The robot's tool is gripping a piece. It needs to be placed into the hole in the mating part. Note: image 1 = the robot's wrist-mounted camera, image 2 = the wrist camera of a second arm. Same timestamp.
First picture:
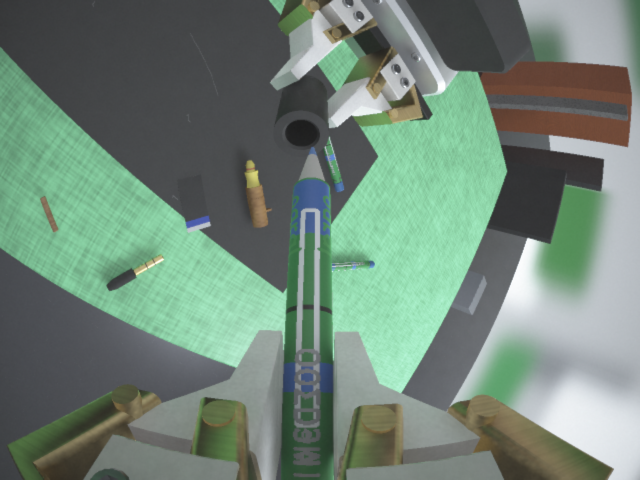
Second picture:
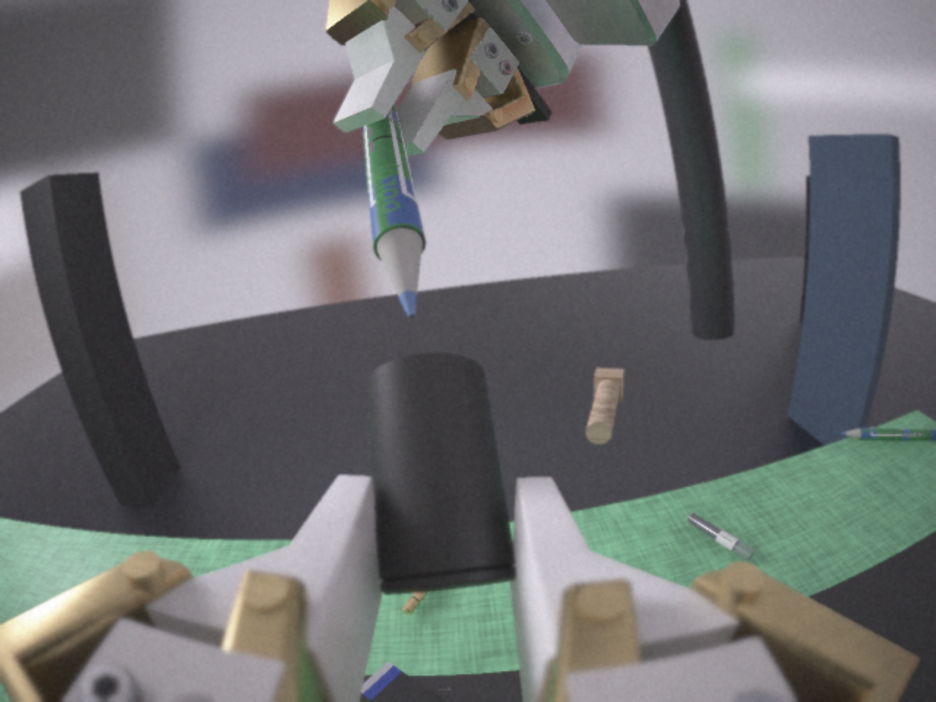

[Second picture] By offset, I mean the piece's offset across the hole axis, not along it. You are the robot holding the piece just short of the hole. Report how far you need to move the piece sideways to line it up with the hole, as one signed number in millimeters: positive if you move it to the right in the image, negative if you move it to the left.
+1.5 mm
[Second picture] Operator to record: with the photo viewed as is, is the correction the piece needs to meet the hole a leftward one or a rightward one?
Rightward
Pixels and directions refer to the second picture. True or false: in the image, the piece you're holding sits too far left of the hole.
True
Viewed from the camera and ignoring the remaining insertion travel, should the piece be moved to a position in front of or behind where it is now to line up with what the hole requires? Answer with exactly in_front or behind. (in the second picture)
behind
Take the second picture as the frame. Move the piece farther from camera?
Yes
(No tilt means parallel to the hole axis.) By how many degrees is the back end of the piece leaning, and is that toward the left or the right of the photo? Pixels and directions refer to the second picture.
4.3°, toward the left.
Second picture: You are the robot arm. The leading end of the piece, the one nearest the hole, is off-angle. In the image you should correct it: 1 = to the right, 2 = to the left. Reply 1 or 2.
2
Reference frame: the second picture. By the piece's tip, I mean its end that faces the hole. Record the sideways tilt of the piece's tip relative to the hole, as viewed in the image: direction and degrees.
Right, 4.3°
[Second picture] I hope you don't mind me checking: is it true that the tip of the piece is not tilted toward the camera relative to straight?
No
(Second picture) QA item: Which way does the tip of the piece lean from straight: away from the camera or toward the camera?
The tip leans 3.9° toward the camera.
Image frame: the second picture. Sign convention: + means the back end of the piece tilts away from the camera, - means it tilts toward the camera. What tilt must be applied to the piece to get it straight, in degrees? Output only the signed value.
-3.9
